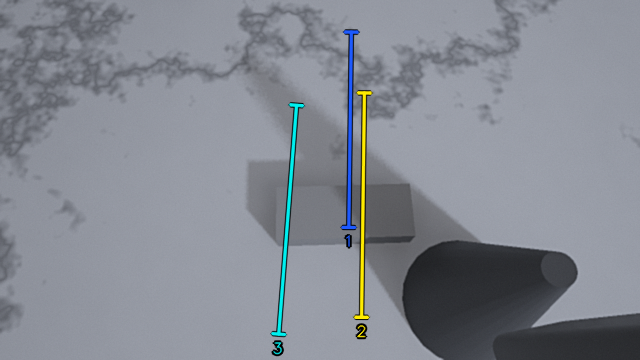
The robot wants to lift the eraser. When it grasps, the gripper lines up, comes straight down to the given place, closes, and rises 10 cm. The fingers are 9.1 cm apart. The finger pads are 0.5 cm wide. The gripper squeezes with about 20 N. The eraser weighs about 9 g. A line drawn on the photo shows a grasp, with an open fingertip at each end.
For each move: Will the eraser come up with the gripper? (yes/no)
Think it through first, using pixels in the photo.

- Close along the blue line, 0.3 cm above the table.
Open fingertips: (348, 227) and (351, 32)
Way in: a finger hits the eraser at (340, 224).
Answer: no
